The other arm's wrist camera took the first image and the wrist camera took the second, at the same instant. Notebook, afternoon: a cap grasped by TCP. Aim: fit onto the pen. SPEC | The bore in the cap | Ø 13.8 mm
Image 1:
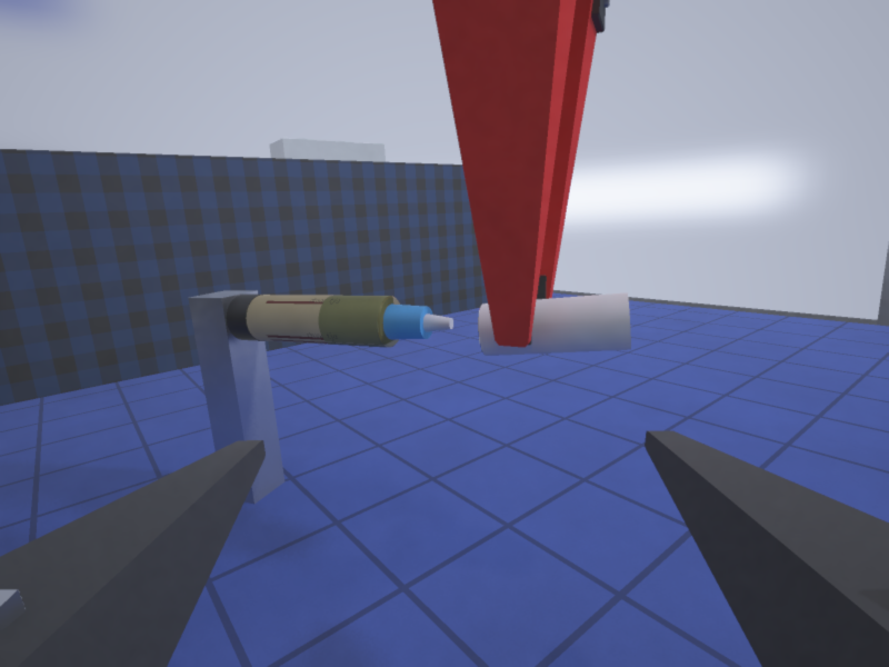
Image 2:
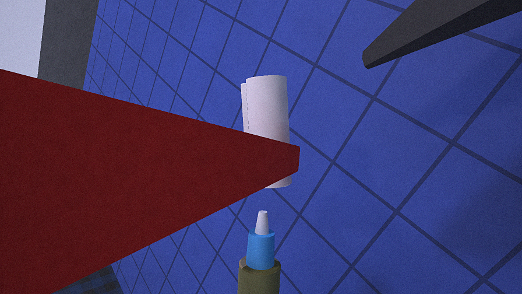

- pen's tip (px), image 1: (451, 323)
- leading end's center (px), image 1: (484, 330)
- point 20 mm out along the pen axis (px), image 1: (505, 325)
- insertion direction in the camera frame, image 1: [-0.92, -0.03, 0.38]
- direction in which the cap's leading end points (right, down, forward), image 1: [-0.95, 0.06, 0.32]
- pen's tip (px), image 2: (263, 211)
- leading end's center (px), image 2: (272, 183)
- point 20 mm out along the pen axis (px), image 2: (265, 168)
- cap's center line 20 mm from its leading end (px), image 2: (269, 139)
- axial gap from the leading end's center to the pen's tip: 13 mm
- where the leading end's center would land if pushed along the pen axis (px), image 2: (270, 213)
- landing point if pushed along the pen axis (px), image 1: (448, 328)
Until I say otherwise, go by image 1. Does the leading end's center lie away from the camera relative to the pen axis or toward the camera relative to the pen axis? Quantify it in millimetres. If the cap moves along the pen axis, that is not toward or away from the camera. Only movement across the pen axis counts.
3 mm toward
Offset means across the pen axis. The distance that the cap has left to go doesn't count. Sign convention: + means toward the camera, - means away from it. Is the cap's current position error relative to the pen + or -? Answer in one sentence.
The error is +.
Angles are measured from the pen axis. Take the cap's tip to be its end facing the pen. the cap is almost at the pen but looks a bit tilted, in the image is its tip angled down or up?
its tip is angled down.
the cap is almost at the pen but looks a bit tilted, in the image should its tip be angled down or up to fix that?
its tip should be angled up.
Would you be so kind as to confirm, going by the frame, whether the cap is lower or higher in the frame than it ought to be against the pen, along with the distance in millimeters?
Lower, 2 mm
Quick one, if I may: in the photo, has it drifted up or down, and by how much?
Down, 2 mm
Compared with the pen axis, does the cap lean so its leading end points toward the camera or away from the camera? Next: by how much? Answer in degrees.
4° toward
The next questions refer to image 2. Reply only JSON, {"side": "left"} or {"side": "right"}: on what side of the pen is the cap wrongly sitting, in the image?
{"side": "right"}
